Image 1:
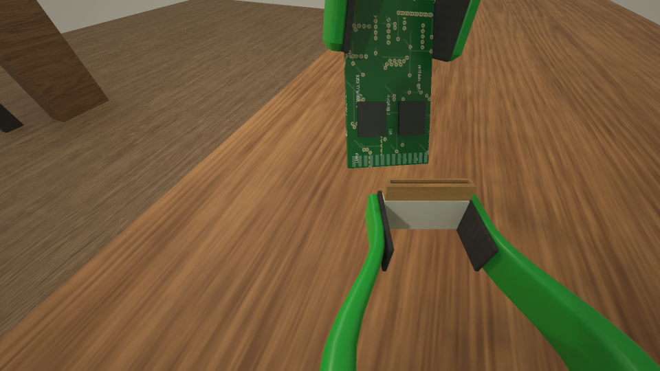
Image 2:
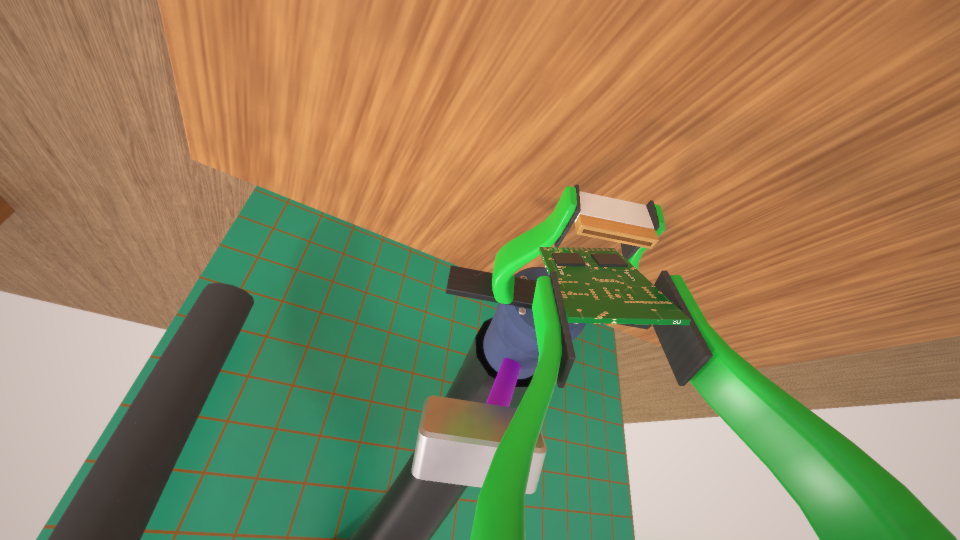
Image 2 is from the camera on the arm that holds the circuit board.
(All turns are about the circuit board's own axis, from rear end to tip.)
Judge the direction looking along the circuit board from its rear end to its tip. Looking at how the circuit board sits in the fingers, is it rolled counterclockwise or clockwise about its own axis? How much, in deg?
1° clockwise
